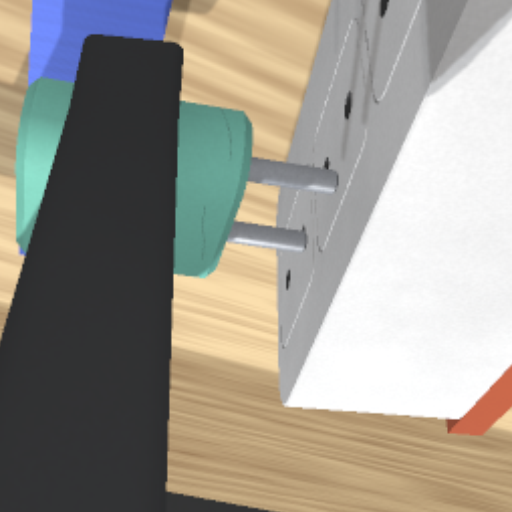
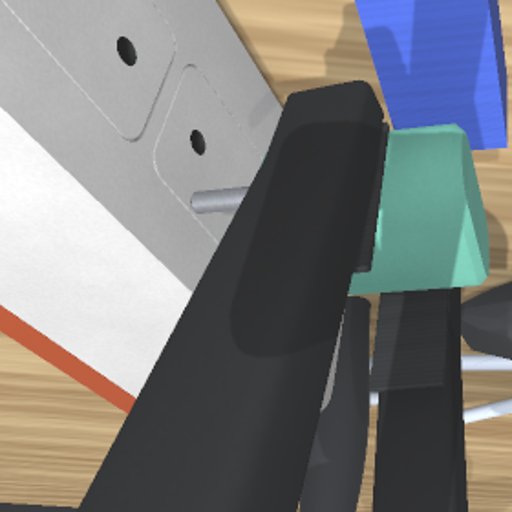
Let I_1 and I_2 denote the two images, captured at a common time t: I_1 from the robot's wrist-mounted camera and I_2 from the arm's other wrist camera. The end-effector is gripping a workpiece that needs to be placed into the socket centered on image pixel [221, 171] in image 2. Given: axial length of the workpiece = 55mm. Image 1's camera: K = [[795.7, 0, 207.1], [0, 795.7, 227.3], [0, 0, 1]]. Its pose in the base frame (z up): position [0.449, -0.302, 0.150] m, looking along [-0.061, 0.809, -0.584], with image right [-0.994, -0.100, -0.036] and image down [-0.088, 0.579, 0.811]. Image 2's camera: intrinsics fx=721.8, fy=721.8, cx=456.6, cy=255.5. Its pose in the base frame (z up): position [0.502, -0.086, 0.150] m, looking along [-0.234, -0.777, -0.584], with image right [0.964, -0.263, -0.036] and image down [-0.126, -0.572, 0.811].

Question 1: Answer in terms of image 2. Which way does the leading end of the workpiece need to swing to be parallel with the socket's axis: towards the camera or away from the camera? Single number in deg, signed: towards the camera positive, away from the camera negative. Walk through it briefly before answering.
If it were straight, the workpiece would be seen about 58° from end-on
It's seen about 63° from end-on
Its tail end leans 63 - 58 = 5° away from the camera, so its leading end points towards the camera
So: -5

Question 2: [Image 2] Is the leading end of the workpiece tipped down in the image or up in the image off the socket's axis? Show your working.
Leading end at (216, 232)
50 mm back along its center line: (454, 210)
If it were straight, that would be at (448, 197)
The difference has a component of 14.9 px down in the image
At about 5.18 px/mm, that's 14.9 / 5.18 = 2.9 mm
Its tail end leans asin(2.9 / 50) = 3° that way, so its leading end points up in the image
So: Up

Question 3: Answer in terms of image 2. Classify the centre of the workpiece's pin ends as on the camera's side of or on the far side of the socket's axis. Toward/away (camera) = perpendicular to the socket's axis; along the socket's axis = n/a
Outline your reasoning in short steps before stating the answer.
Image 2: leading end at (216, 232), socket at (221, 171)
Image 1: leading end at (319, 214), socket at (336, 139)
Let g be the gap along the axis, d the offset away from image 2's camera, and s the offset downward in image 2
s ≈ 12.6 mm
In image 2 it looks -3.6 mm out along the axis: 0.86 g + 0.5 d - 0.02 s = -3.6
In image 1 it looks 14.1 mm across the axis (down is positive): -1.0 d + 0.04 s = 14.1
Solving: g = 4.0 mm, d = -13.6 mm
So: Camera's side
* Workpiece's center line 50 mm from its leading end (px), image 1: (49, 172)
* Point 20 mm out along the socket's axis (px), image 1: (237, 129)
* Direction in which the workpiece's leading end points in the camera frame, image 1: [0.98, 0.15, 0.13]
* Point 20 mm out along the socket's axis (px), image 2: (302, 157)
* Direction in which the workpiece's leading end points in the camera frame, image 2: [-0.98, 0.08, 0.16]
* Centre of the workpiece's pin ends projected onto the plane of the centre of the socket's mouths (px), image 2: (198, 235)
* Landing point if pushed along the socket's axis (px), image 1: (341, 216)

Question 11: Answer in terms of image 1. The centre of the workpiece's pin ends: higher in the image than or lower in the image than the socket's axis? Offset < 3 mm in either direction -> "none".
Lower

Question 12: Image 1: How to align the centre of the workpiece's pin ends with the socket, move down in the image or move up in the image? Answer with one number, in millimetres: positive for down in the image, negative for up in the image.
-14.7
